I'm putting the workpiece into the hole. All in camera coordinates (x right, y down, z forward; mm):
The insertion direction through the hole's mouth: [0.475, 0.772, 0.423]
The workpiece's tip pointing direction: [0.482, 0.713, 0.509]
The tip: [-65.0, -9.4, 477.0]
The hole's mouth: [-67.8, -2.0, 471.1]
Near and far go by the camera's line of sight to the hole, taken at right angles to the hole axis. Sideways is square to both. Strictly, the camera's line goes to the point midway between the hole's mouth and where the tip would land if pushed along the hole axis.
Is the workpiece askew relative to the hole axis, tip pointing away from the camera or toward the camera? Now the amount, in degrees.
away, 5°
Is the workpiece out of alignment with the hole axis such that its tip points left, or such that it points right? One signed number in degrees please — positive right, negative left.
3
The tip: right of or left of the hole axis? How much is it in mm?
right, 7.1 mm
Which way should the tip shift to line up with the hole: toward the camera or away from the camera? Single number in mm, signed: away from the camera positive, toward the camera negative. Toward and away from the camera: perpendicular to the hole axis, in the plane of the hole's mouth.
-6.6
